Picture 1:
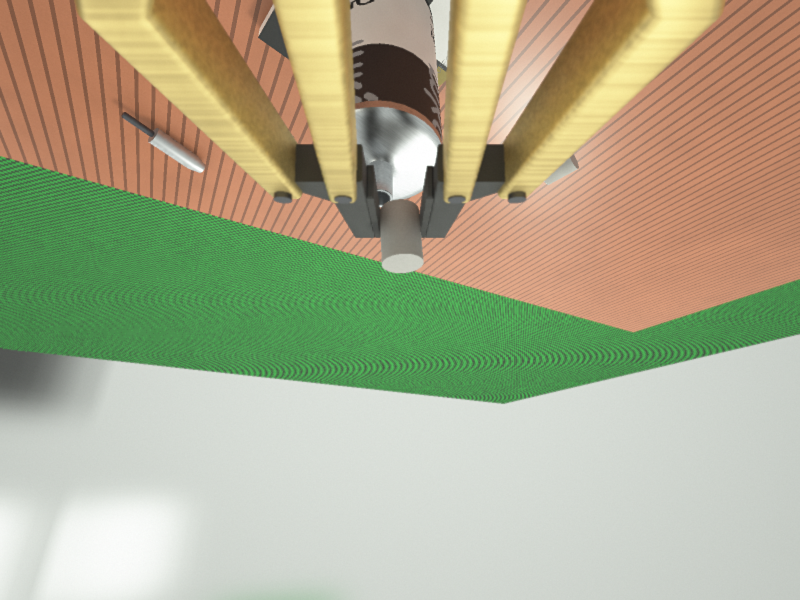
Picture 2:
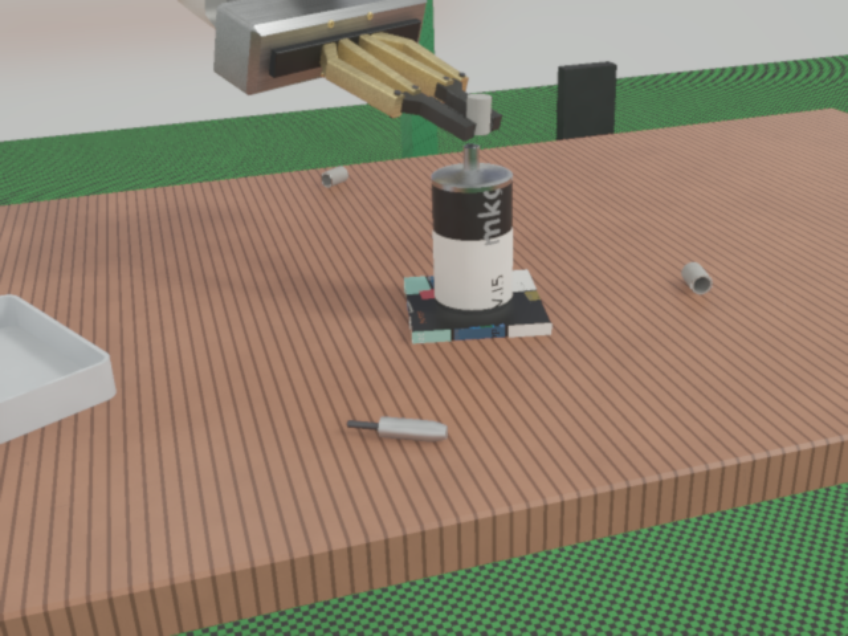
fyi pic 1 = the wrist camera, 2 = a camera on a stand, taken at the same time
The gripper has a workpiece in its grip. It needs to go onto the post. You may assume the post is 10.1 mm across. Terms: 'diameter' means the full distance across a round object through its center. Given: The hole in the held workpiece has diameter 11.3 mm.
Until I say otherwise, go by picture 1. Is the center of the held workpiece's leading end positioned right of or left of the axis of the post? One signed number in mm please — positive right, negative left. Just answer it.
7

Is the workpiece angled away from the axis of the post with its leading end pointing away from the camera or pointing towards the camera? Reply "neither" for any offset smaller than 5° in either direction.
neither

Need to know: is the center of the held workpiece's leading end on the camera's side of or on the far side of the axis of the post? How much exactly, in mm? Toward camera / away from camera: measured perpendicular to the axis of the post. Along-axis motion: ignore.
camera's side, 1 mm

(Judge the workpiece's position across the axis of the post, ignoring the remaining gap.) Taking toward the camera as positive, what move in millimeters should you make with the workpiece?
-1 mm

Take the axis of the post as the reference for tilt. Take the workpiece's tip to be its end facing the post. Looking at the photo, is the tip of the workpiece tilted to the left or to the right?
To the left.

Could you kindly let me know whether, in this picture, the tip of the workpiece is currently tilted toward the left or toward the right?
The tip is tilted toward the left.

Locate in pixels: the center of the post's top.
(379, 198)

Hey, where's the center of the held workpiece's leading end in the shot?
(399, 210)

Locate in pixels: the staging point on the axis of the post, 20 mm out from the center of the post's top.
(378, 244)

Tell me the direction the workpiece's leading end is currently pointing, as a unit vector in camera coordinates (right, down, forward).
[-0.06, -0.93, 0.37]

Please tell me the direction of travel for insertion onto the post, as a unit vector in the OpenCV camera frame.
[-0.01, -0.91, 0.42]

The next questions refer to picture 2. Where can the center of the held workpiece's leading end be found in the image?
(477, 132)

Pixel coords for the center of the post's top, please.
(471, 145)

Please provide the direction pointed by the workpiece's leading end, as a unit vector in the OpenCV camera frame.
[-0.03, 0.90, 0.43]

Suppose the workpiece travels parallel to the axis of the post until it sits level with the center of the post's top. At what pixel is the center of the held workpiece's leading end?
(477, 142)

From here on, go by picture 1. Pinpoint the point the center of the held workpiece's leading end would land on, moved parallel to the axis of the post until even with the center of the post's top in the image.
(398, 196)
